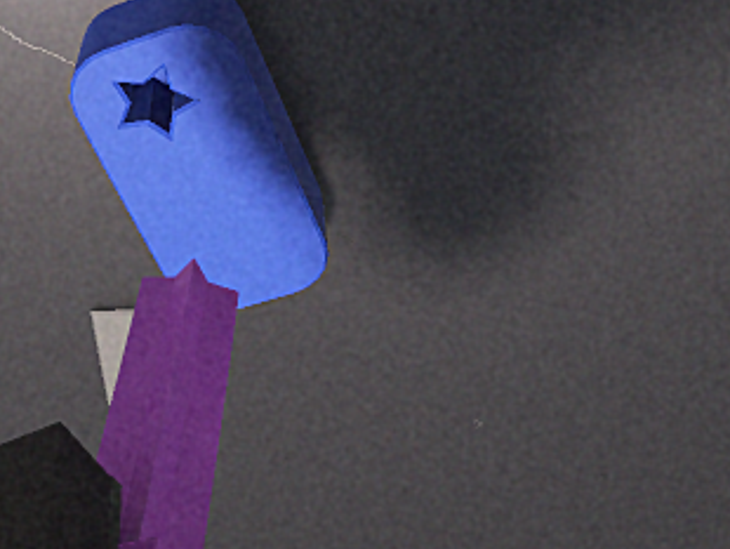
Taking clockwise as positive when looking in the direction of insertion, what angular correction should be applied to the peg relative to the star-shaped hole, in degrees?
8°
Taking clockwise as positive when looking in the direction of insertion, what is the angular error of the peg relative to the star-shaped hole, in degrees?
-8°
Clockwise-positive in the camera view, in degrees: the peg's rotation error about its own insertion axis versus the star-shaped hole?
-8°
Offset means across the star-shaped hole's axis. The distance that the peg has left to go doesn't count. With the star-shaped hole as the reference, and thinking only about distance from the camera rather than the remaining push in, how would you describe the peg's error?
Closer to the camera than the target
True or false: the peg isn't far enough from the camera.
True
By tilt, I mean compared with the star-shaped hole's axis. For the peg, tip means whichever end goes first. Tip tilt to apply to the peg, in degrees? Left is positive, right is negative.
+5°
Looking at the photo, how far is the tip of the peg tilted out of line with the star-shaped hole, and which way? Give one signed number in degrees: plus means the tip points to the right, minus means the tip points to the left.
5°
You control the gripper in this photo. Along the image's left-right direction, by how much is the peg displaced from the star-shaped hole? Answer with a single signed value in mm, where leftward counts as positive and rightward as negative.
-7.9 mm
